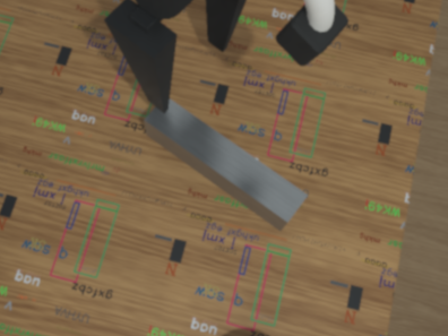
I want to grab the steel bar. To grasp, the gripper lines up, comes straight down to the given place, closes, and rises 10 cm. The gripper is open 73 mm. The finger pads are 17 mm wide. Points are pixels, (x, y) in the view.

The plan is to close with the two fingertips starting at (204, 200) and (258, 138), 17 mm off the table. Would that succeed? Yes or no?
Yes
